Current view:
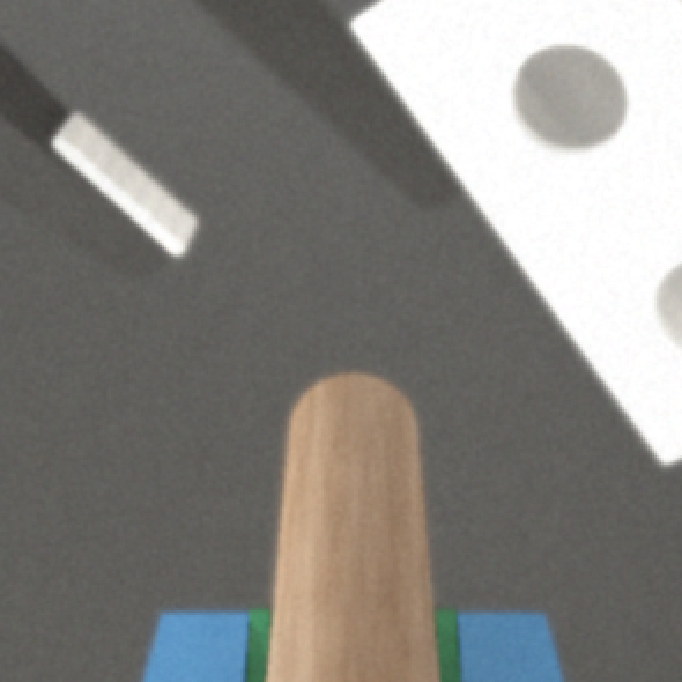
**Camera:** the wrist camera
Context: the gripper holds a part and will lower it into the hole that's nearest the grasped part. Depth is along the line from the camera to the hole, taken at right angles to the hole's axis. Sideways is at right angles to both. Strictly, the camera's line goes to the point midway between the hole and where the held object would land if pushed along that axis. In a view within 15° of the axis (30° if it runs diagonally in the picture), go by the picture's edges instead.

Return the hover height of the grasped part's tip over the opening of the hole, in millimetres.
62 mm
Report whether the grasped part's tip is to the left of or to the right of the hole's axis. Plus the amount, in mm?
left, 2 mm
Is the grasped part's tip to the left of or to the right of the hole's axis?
left
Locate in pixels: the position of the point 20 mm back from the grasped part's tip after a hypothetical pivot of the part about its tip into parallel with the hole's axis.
[272, 560]
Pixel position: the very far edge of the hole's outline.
[540, 148]
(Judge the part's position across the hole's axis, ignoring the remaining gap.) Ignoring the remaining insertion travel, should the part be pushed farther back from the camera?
No.
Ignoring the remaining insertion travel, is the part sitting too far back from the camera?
Yes.
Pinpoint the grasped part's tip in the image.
[353, 425]
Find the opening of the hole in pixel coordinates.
[568, 100]
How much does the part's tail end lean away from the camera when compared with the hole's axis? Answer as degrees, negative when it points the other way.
-15
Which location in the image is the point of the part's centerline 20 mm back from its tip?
[353, 539]
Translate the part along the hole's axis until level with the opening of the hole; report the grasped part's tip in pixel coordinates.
[512, 159]
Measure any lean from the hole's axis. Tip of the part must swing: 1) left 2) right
2
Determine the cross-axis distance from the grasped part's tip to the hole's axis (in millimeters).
10 mm
